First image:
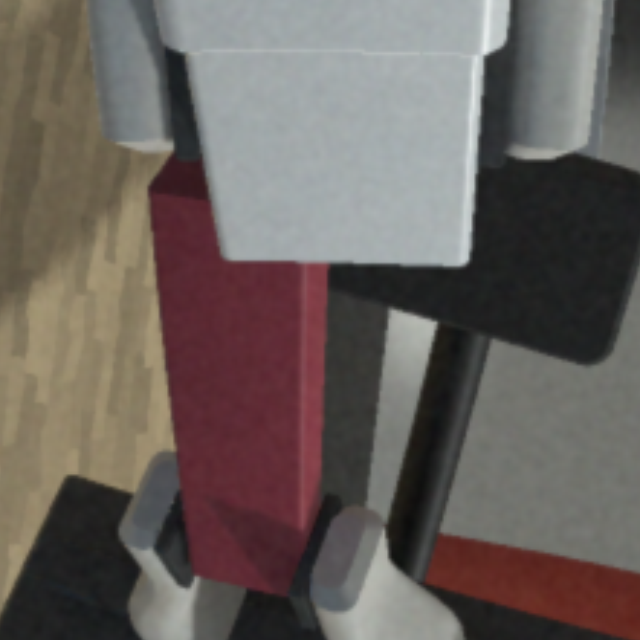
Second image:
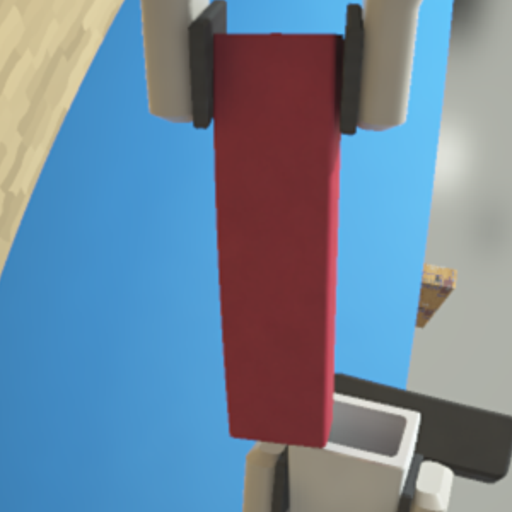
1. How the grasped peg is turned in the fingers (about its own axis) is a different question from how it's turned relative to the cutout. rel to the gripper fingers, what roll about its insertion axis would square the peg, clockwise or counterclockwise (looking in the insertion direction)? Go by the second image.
counterclockwise

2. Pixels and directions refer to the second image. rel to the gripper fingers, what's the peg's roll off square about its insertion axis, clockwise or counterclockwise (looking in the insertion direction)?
clockwise

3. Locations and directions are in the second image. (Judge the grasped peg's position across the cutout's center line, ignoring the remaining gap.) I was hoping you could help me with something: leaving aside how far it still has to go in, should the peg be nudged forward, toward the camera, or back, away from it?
back

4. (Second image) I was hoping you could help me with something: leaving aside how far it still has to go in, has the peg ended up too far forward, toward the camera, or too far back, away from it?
forward

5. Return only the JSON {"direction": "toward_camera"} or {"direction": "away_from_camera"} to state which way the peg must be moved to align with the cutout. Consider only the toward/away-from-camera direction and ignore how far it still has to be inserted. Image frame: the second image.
{"direction": "away_from_camera"}

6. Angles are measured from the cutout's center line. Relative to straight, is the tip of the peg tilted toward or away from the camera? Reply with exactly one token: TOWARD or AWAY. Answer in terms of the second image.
TOWARD

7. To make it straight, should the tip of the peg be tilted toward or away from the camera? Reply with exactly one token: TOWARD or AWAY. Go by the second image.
AWAY

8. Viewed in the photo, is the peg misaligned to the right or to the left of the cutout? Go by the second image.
Left

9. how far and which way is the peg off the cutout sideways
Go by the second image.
13.5 mm left

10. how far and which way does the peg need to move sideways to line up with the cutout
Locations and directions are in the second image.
13.5 mm right

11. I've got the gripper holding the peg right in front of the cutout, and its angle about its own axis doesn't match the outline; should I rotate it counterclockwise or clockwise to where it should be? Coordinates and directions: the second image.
Rotate it 9° clockwise.
